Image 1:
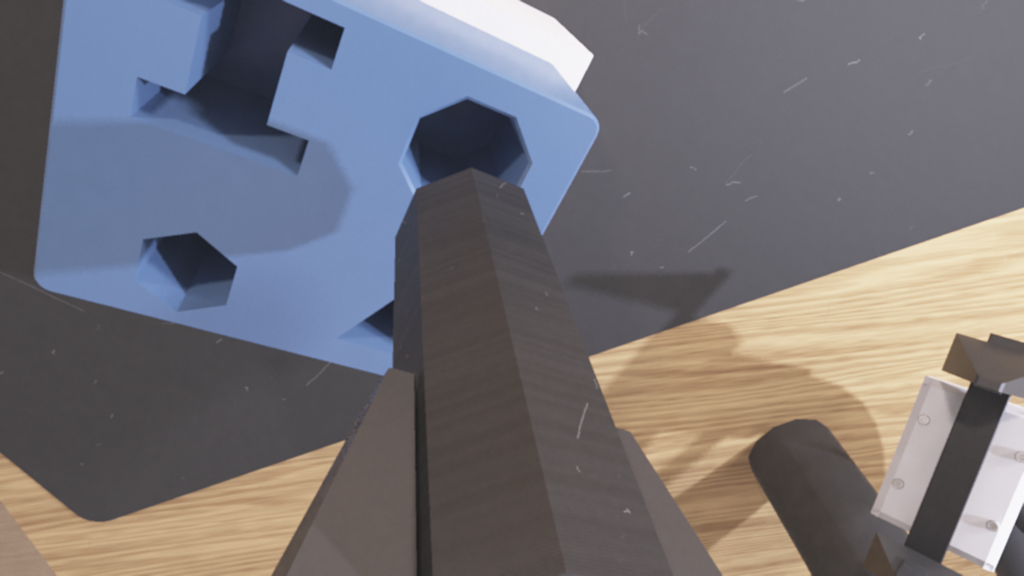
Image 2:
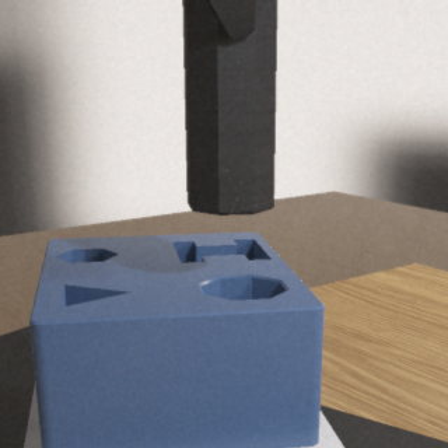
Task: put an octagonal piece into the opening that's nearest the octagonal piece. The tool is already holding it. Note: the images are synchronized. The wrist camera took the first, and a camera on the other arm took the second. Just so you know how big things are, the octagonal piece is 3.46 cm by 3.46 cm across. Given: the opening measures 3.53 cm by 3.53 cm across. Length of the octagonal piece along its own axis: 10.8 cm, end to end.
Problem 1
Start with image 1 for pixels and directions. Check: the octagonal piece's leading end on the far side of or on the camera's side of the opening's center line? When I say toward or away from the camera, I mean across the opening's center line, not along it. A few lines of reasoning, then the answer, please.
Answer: Image 1: tip at (468, 233), opening at (466, 163)
Image 2: tip at (230, 207), opening at (243, 286)
Let g be the gap along the axis, d the offset away from image 1's camera, and s the offset to the right in image 1
s ≈ -3.2 mm
In image 1 it looks 17.5 mm out along the axis: 0.38 g + 0.92 d + 0.02 s = 17.5
In image 2 it looks 32.9 mm out along the axis: 0.96 g - 0.2 d - 0.2 s = 32.9
Solving: g = 34.6 mm, d = 4.8 mm
So: Far side
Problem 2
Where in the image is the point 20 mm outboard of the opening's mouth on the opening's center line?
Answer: (472, 191)
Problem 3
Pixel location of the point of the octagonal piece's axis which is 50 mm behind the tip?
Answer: (491, 357)
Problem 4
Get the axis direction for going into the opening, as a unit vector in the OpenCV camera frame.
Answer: [-0.14, -0.55, 0.83]
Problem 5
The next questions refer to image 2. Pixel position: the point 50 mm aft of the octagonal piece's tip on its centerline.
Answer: (229, 80)
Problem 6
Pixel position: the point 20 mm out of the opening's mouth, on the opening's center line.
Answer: (243, 241)
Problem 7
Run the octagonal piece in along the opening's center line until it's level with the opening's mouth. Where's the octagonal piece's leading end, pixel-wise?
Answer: (230, 287)
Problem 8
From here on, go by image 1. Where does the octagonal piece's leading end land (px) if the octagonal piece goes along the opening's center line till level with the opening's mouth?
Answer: (458, 180)
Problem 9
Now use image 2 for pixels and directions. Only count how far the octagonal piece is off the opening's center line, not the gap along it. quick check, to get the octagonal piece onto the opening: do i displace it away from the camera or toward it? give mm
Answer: away from the camera, 0.9 mm
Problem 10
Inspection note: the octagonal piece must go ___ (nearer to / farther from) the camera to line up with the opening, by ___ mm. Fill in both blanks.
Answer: Farther from, 0.9 mm
